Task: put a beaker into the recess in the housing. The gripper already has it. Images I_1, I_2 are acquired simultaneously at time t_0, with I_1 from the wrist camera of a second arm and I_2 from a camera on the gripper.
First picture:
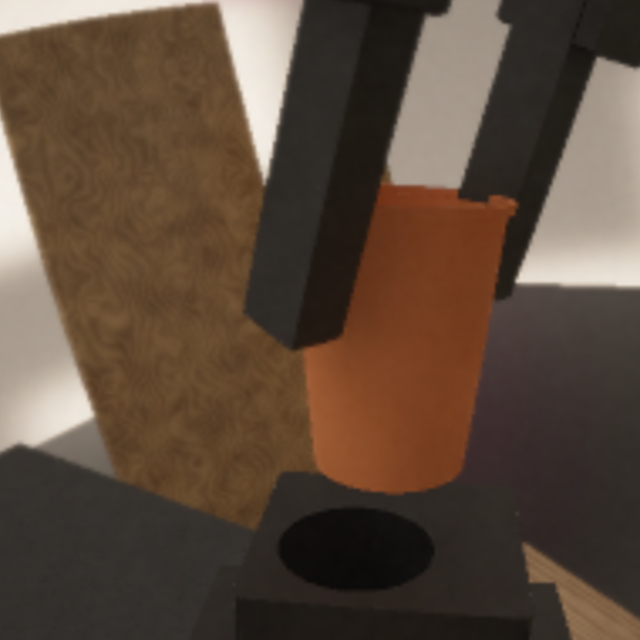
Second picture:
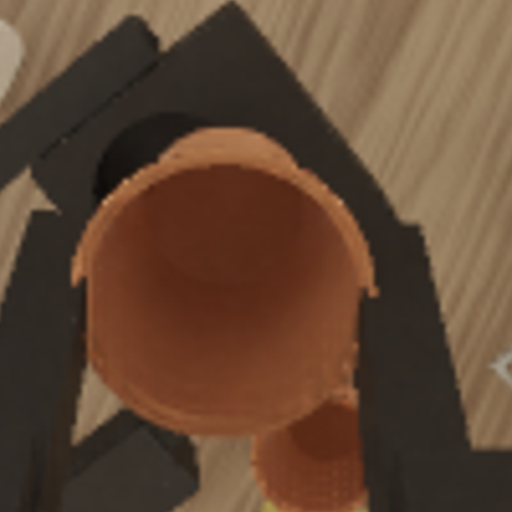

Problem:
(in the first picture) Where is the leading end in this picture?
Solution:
(388, 457)

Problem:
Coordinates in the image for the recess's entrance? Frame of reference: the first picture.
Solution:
(356, 545)

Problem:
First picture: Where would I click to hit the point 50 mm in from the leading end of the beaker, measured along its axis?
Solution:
(397, 222)

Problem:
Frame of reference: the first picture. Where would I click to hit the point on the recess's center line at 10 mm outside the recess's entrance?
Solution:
(357, 505)

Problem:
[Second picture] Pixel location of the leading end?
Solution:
(225, 208)

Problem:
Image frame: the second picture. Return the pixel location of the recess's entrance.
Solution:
(174, 193)

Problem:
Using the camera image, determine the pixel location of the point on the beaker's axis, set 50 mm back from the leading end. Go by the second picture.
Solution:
(223, 288)

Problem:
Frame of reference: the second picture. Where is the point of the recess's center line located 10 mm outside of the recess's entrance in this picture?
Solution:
(171, 205)

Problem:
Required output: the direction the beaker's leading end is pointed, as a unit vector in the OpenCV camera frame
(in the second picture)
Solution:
[0.04, -0.17, 0.98]

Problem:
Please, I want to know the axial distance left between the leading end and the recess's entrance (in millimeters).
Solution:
17 mm

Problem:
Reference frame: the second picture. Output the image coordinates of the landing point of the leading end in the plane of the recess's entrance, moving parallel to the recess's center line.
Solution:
(226, 188)

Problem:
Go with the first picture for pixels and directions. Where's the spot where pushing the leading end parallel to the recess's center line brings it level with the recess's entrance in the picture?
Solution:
(385, 526)

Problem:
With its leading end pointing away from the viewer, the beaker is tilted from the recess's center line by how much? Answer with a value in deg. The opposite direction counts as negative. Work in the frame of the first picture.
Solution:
0

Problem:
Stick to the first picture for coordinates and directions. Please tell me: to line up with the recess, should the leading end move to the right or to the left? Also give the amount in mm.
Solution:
Left, 6 mm

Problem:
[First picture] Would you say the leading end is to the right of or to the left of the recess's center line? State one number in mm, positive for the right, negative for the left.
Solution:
+6

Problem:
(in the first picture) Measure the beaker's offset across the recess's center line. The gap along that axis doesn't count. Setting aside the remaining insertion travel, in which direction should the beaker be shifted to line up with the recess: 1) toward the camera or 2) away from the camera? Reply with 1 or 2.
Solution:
1

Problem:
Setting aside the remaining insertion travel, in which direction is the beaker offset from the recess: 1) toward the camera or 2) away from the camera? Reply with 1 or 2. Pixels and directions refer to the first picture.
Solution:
2
